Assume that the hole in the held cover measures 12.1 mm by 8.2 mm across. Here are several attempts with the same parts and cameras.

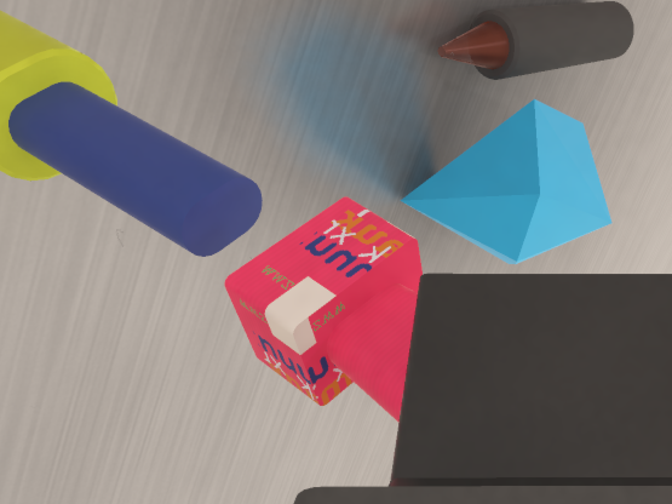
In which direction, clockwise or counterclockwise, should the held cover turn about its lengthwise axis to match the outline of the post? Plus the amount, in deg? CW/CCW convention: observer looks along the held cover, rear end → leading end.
0.0 deg
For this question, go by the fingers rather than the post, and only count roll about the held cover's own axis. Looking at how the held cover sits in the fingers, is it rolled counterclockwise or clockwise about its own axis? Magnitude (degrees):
0.0 deg
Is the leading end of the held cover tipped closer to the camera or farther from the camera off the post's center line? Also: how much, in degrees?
farther, 1.1 deg

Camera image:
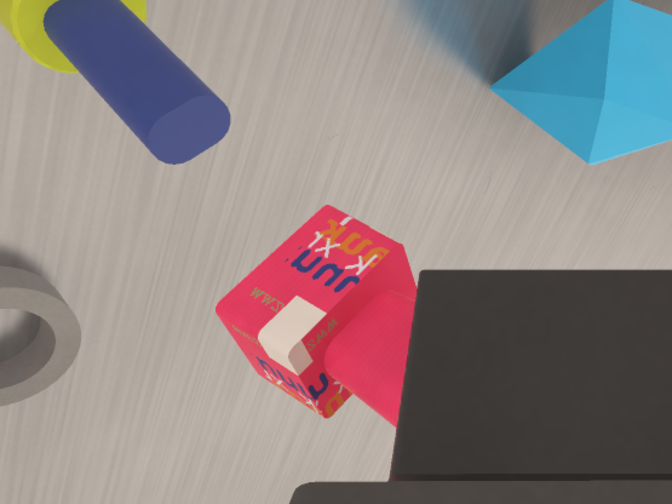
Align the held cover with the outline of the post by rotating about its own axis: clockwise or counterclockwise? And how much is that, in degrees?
counterclockwise, 3.6 deg
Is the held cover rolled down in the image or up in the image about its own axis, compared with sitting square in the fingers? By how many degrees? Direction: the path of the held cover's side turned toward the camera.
down, 6.6 deg

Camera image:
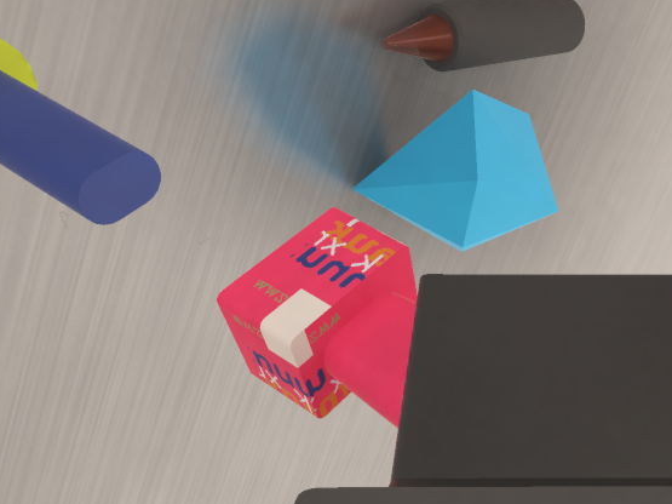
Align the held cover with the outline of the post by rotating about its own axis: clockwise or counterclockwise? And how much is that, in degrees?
0.0 deg
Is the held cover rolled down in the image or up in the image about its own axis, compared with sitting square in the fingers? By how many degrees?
0.0 deg
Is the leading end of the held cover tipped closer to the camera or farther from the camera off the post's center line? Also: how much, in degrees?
0.0 deg
